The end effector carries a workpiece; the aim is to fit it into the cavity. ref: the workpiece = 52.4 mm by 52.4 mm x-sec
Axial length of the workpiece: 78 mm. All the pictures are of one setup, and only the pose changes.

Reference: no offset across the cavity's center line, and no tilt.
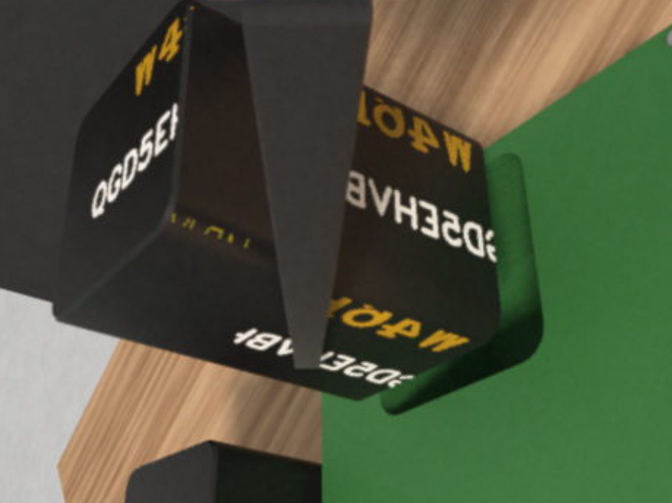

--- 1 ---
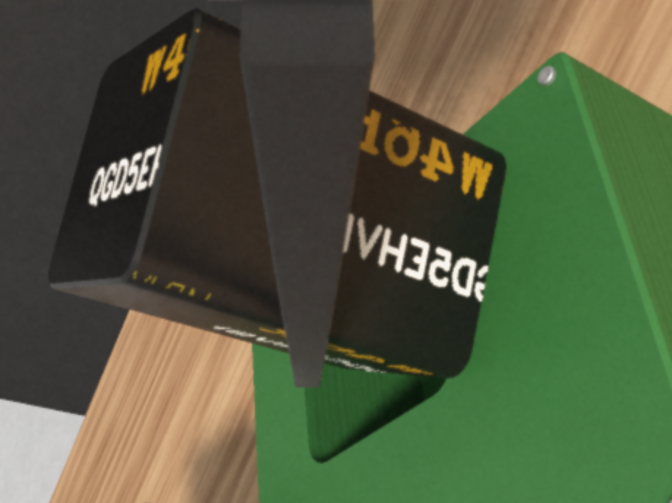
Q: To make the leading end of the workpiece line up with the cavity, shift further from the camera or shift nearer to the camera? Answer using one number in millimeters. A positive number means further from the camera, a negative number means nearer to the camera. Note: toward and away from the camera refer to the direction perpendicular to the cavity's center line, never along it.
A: 13.0
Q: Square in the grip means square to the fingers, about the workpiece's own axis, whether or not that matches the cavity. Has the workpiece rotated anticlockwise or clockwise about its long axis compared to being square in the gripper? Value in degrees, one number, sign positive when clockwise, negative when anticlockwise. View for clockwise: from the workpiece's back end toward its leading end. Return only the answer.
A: 22.0
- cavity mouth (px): (364, 331)
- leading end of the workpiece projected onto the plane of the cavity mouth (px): (418, 268)
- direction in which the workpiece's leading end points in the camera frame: [0.82, 0.27, 0.50]

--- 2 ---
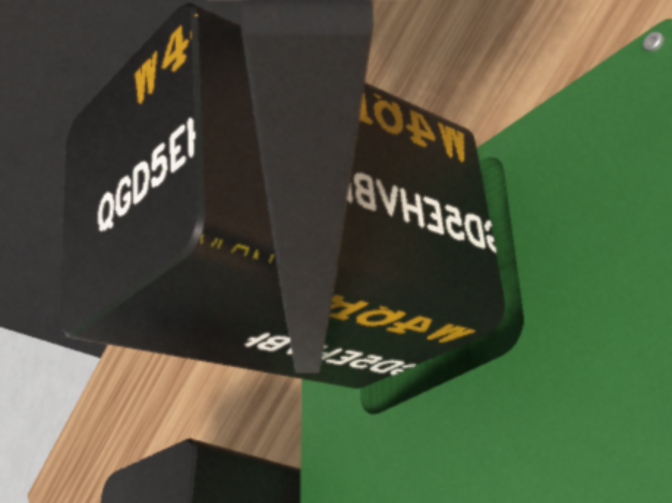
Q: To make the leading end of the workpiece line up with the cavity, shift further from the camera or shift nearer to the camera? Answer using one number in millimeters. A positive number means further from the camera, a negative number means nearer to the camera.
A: 1.1
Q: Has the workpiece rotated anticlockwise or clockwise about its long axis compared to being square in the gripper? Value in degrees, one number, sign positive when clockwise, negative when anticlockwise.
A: 0.0
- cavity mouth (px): (429, 286)
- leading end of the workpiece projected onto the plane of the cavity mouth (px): (438, 275)
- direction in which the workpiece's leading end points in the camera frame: [0.77, 0.21, 0.60]

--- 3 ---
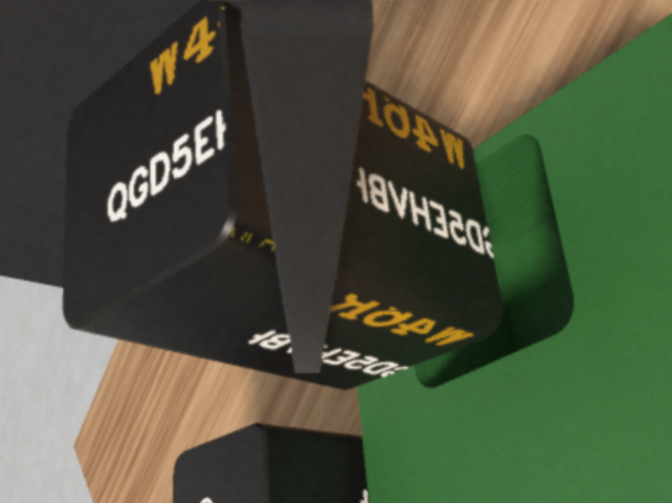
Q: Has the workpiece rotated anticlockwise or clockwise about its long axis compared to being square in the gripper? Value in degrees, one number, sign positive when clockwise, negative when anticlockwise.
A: -0.9
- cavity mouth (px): (474, 264)
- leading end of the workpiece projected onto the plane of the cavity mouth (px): (471, 283)
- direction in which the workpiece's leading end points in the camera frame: [0.71, 0.24, 0.67]
